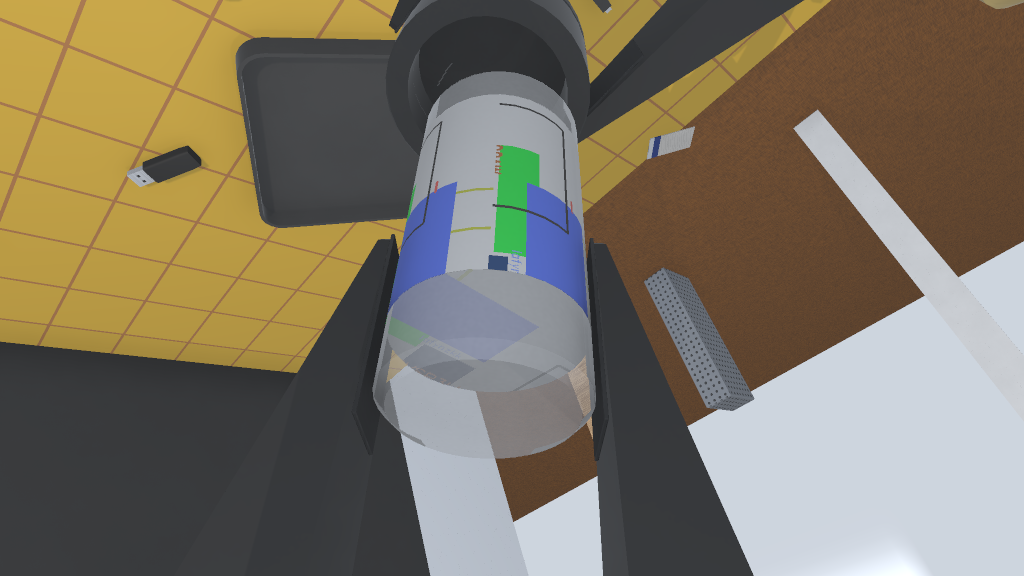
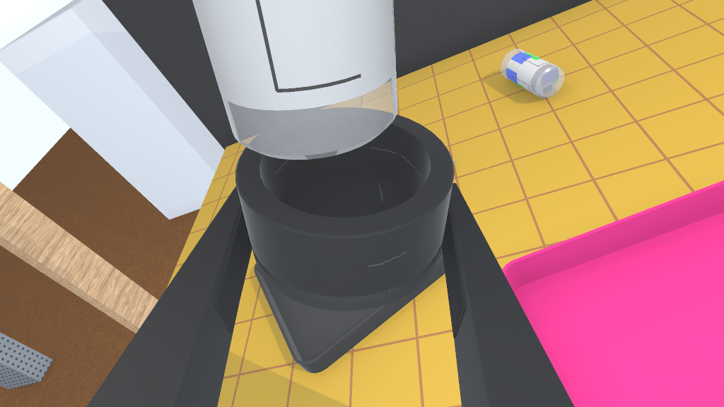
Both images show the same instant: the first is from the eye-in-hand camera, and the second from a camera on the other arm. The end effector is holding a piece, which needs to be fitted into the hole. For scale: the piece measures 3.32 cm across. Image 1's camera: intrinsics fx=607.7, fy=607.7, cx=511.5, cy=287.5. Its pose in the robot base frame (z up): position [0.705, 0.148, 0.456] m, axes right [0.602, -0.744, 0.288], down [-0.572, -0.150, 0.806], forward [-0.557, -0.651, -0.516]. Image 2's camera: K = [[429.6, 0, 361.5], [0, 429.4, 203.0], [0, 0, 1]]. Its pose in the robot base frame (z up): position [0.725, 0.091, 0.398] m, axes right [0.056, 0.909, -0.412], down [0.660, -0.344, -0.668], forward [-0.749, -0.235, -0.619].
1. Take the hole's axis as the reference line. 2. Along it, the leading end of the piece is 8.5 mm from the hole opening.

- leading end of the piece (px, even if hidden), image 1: (501, 135)
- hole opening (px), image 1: (487, 99)
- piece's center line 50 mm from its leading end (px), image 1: (490, 311)
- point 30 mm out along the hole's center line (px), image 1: (476, 168)
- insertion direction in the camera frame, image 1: [0.04, -0.67, 0.74]
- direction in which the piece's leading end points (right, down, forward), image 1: [0.03, -0.76, 0.65]
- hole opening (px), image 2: (345, 159)
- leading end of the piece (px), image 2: (316, 122)
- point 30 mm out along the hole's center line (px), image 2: (340, 14)
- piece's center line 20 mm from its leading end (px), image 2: (299, 19)
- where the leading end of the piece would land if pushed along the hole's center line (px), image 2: (319, 156)
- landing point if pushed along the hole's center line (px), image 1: (503, 117)

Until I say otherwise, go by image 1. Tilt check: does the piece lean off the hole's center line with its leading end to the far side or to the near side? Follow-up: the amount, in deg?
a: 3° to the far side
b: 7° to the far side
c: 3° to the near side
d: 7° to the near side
d

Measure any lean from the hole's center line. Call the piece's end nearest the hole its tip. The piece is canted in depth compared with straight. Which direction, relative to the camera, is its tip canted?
Toward the camera

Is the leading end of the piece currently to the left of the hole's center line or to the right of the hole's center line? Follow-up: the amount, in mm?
right, 4 mm

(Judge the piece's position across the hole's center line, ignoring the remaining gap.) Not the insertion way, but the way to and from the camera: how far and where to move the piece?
4 mm closer to the camera

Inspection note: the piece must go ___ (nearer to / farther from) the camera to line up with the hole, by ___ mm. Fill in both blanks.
Nearer to, 4 mm

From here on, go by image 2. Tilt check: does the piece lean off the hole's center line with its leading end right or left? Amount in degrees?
right, 5°

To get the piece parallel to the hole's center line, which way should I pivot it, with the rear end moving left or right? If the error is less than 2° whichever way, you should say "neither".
right
